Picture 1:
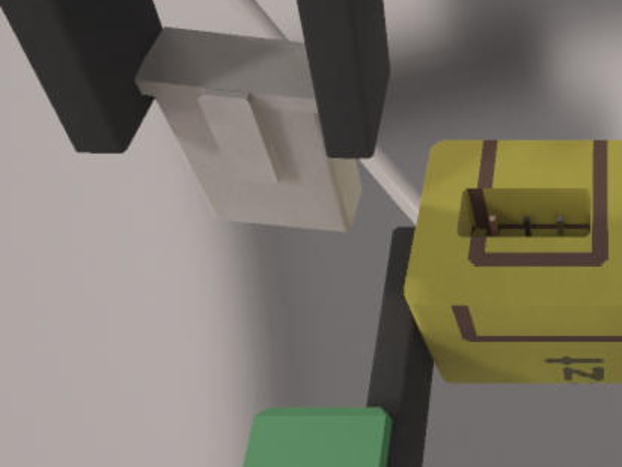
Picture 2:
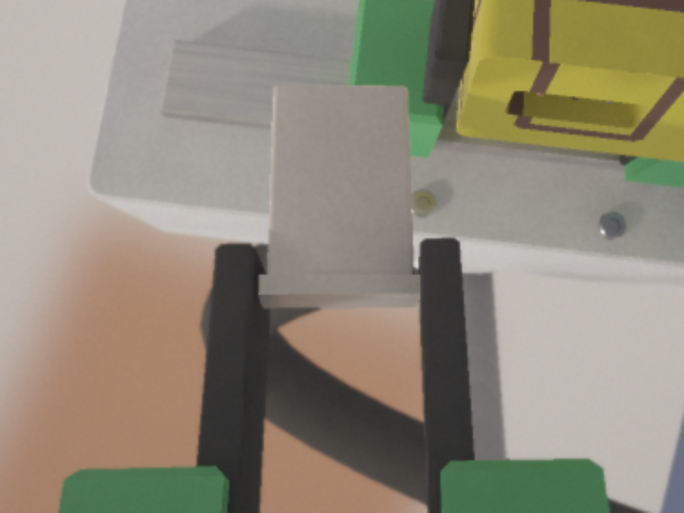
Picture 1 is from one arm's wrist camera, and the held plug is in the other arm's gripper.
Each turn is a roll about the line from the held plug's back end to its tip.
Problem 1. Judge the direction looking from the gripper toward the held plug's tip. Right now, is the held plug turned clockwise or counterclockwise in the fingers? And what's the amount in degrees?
Clockwise, 6.0°
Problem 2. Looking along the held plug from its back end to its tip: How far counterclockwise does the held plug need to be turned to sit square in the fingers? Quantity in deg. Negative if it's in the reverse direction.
6.0
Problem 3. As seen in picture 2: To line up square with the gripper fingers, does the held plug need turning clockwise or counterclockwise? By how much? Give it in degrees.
Counterclockwise, 6.0°
